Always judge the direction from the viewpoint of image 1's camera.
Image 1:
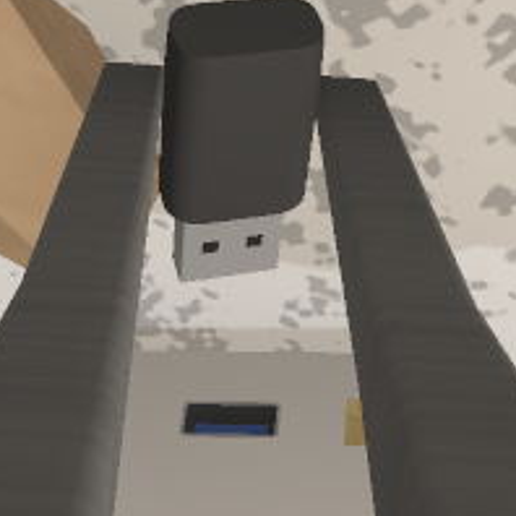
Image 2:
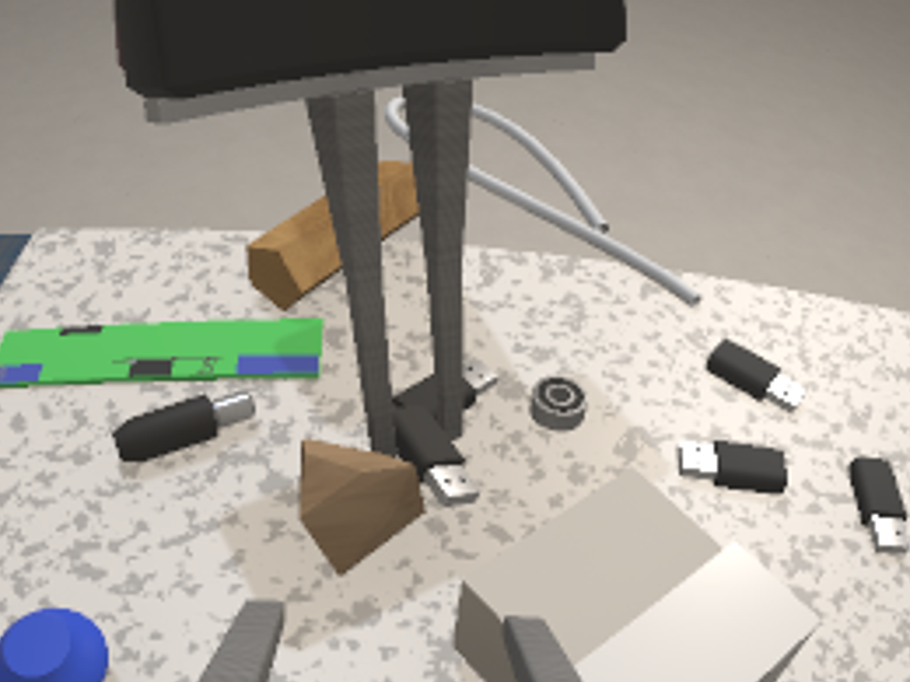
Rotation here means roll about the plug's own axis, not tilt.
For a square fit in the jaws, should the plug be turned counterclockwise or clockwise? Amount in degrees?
clockwise, 15 degrees
